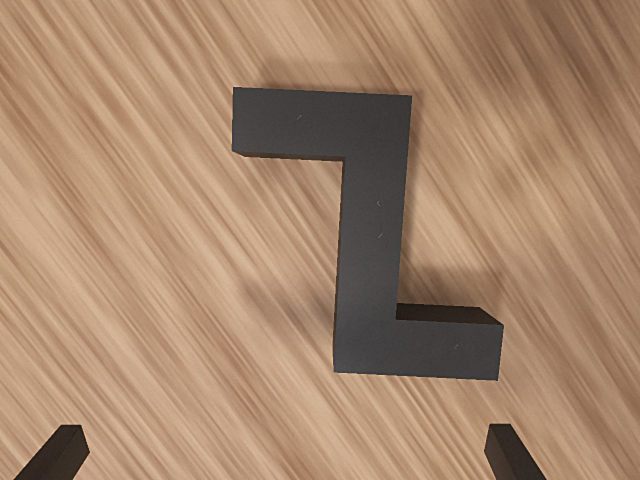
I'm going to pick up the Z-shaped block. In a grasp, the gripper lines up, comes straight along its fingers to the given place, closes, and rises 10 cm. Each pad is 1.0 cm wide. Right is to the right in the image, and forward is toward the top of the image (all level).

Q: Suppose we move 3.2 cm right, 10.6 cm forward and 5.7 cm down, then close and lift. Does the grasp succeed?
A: No.

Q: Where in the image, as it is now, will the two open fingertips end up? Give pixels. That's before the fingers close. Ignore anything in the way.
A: (246, 69) and (523, 66)

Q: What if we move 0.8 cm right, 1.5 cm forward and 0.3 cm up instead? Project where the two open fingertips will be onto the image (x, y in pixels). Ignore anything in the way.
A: (106, 386) and (528, 385)

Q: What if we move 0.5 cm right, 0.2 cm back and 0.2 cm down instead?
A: (111, 441) and (501, 440)
